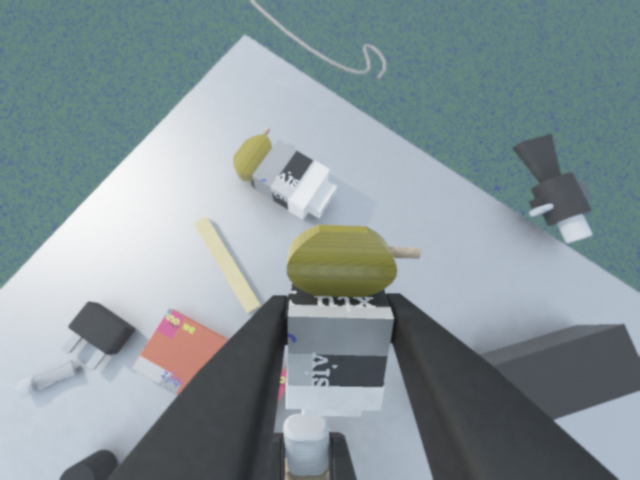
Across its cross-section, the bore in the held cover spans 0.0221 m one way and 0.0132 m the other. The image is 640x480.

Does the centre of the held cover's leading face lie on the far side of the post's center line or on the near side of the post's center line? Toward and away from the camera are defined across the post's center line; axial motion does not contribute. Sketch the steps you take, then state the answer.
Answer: Leading end at [330, 400], post at [306, 424]
Gap along the axis ≈ 11.1 mm
Pushed straight on, it lands at [330, 414]
Its miss has a component of 10.3 px to the far side
Scale that way ≈ 2.04 px/mm
Offset = 10.3 / 2.04 = 5.0 mm
Answer: Far side
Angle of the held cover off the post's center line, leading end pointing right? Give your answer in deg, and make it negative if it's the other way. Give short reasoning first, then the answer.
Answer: Leading end at [330, 400]
50 mm back along its center line: [337, 311]
If it were straight, that would be at [333, 323]
The difference has a component of 4.5 px right
At about 2.54 px/mm, that's 4.5 / 2.54 = 1.8 mm
Its rear end leans asin(1.8 / 50) = 2° that way, so its leading end points left
Answer: -2
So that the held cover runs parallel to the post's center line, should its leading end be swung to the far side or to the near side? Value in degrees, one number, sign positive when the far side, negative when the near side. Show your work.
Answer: If it were straight, the held cover would be seen about 33° from end-on
It's seen about 41° from end-on
Its rear end leans 41 - 33 = 8° to the far side, so its leading end points to the near side
Answer: 8
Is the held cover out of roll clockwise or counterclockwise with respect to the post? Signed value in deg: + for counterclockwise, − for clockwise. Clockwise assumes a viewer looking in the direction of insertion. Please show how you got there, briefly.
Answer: Across its leading end, its midline runs from [302, 399] to [359, 400]
Matched to the post, that would run from [302, 399] to [359, 400]
So it's rolled about 0°
Answer: 0
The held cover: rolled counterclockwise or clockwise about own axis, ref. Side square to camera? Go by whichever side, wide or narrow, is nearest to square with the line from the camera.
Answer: Counterclockwise
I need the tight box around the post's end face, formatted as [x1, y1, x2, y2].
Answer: [287, 415, 324, 433]
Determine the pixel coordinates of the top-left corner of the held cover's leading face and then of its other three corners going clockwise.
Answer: [302, 384], [357, 385], [361, 417], [301, 415]
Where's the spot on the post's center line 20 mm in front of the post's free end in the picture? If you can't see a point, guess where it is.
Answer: [305, 398]
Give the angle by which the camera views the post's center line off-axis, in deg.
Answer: 30
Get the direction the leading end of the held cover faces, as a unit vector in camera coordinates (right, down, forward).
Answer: [-0.04, 0.90, 0.43]
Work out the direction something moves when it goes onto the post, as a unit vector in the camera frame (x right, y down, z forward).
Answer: [0.00, 0.83, 0.55]
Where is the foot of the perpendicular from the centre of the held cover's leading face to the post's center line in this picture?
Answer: [305, 410]
